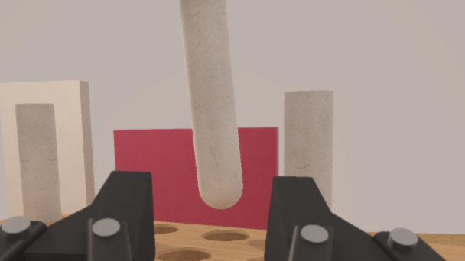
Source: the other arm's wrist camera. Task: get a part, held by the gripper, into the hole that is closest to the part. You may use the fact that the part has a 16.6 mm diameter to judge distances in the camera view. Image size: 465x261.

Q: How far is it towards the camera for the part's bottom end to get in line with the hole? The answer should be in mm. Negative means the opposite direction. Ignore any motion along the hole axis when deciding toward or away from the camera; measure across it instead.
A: 3
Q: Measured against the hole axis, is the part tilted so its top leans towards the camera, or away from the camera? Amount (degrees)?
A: towards, 3 degrees
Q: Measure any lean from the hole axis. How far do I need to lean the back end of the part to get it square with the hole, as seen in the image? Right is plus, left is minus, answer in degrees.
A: 5°
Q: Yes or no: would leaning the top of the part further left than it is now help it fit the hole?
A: no
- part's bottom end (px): x=222, y=208
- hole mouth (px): x=227, y=235
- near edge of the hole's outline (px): x=227, y=240
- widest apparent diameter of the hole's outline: 47 px
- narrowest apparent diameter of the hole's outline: 10 px
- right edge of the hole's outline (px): x=250, y=234
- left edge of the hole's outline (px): x=203, y=235
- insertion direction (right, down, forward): [0.02, 0.99, 0.16]
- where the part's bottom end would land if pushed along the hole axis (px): x=223, y=233
